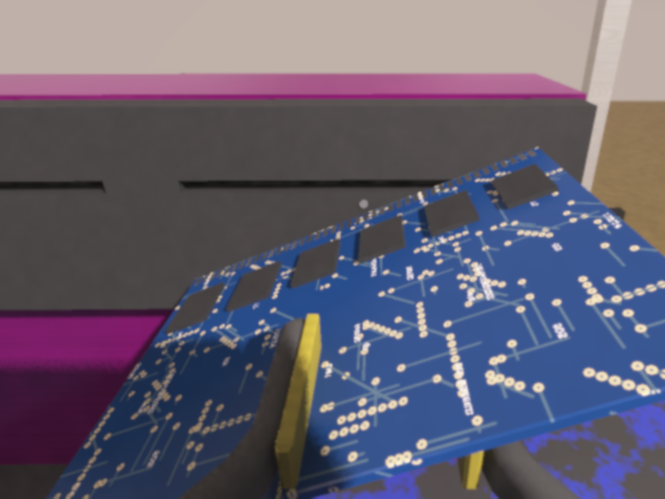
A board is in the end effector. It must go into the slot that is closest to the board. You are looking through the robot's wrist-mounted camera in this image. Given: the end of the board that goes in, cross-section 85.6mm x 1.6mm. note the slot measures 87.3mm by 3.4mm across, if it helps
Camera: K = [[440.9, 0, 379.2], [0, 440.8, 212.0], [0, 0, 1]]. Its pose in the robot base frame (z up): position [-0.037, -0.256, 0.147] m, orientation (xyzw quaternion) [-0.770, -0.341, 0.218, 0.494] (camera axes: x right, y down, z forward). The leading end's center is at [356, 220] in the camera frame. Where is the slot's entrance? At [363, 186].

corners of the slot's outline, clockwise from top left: [179, 180], [545, 179], [543, 192], [182, 193]
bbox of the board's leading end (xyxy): [203, 150, 529, 280]
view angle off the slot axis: 21.3°
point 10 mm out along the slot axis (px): [362, 203]
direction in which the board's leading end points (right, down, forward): [0.00, -0.42, 0.91]
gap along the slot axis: 6 mm
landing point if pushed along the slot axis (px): [357, 208]
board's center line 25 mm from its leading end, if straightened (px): [351, 280]
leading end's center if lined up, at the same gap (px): [362, 196]

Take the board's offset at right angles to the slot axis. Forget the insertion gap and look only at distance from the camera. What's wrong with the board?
Too far from the camera.

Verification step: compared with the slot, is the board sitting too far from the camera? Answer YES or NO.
YES

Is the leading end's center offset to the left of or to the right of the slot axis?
left

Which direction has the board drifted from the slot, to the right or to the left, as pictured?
It has drifted to the left.

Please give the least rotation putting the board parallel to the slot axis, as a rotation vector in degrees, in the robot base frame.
[0, 0, 1]

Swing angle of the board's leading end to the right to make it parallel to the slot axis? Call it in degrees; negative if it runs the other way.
-0.7

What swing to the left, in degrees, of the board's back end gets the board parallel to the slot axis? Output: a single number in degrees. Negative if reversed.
-0.7

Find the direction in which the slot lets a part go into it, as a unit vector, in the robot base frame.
[-0.75, 0.66, 0.00]

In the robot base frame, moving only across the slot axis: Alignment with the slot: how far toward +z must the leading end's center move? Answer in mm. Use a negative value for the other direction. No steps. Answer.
6

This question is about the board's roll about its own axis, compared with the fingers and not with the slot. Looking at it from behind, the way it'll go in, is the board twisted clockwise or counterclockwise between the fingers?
counterclockwise

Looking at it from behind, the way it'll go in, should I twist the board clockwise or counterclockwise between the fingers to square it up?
clockwise

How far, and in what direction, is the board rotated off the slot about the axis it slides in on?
22.9 degrees counterclockwise

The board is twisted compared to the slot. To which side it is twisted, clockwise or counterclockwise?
Counterclockwise
